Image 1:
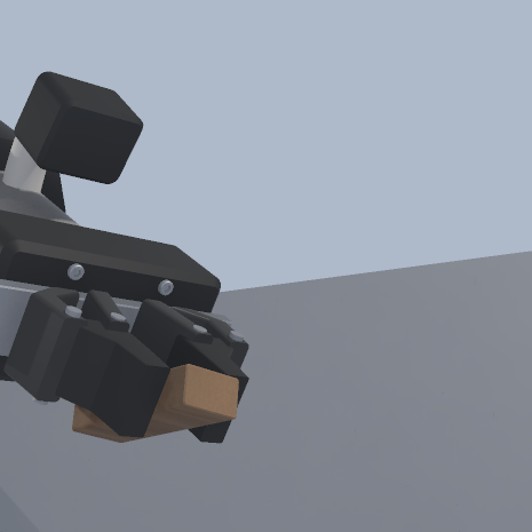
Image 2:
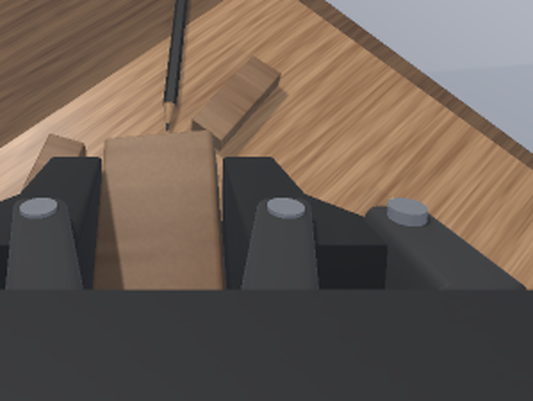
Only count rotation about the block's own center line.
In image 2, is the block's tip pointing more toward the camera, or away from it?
away
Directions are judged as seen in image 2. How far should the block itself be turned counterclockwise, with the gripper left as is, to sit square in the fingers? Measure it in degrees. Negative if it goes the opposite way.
-8
